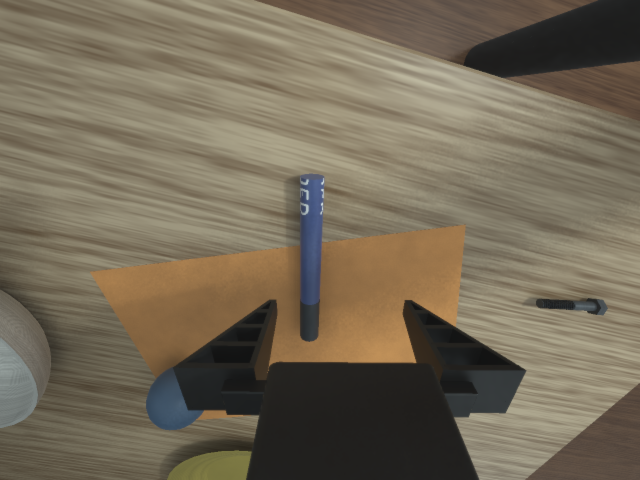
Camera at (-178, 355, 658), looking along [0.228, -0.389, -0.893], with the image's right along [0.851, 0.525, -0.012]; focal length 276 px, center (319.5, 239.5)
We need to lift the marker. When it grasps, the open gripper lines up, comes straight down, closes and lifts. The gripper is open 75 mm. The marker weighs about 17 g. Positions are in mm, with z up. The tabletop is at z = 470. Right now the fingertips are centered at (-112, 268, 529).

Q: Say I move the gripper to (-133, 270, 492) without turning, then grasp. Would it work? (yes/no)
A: no
